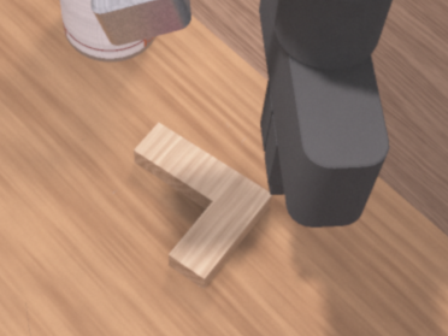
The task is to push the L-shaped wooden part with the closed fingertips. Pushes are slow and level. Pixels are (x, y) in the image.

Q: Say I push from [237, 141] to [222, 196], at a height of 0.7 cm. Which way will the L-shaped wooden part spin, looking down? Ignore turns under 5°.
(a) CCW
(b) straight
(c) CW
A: c
